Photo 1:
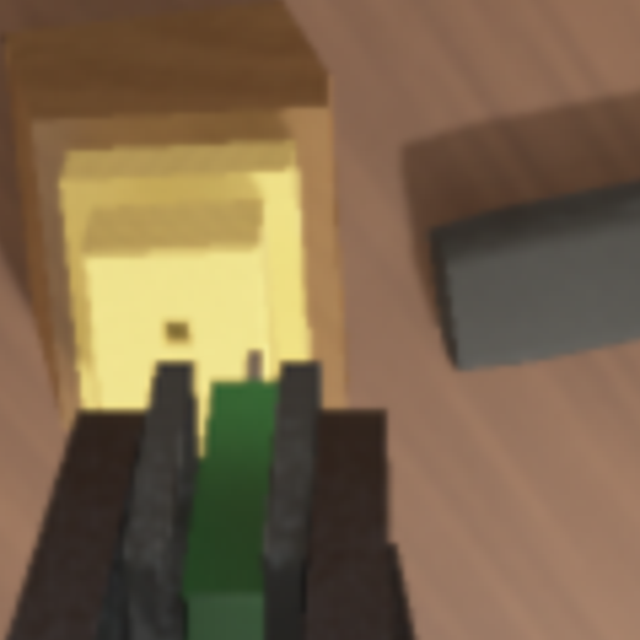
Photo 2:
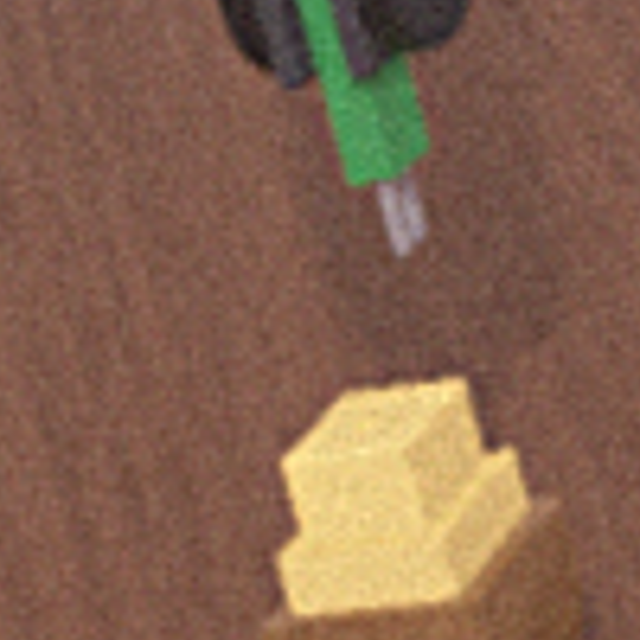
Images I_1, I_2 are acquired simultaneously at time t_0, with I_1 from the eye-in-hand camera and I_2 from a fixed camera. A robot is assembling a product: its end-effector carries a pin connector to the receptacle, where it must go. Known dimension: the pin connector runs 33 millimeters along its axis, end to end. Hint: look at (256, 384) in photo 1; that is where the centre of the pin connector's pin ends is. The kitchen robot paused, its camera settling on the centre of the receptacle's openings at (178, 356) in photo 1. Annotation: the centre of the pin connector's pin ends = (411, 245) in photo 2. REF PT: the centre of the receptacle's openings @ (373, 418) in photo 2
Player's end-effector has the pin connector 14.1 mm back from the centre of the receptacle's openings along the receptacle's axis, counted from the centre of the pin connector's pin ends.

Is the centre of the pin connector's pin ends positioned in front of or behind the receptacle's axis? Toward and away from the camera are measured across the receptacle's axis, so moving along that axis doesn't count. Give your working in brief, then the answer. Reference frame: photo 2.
Photo 2: tip at (411, 245), receptacle at (373, 418)
Photo 1: tip at (256, 384), receptacle at (178, 356)
Let g be the gap along the axis, d the offset away from photo 2's camera, and s the offset to the right in photo 2
s ≈ 7.4 mm
In photo 2 it looks 13.8 mm out along the axis: 0.95 g + 0.3 d = 13.8
In photo 1 it looks 1.0 mm out along the axis: 0.43 g - 0.71 d - 0.56 s = 1.0
Solving: g = 14.1 mm, d = 1.3 mm
=> Behind
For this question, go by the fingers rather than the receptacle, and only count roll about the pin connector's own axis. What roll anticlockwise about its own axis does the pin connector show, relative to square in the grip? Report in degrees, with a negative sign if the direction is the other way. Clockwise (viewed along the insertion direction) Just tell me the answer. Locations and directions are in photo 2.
0
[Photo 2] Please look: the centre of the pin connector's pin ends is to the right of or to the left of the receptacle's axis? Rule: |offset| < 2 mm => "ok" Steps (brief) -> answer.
Tip at (411, 245), receptacle at (373, 418)
Gap along the axis ≈ 14.1 mm
Pushed straight in, it lands at (452, 391)
Its miss has a component of 83.1 px to the right
Scale that way ≈ 11.21 px/mm
Offset = 83.1 / 11.21 = 7.4 mm
=> Right
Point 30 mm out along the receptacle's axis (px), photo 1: (142, 578)
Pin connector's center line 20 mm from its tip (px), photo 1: (239, 540)
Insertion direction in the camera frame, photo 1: [0.00, -0.39, 0.92]
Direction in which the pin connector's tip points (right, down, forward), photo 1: [0.00, -0.39, 0.92]
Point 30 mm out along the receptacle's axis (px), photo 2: (285, 102)
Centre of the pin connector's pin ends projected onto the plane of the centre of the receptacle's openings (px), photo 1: (265, 291)
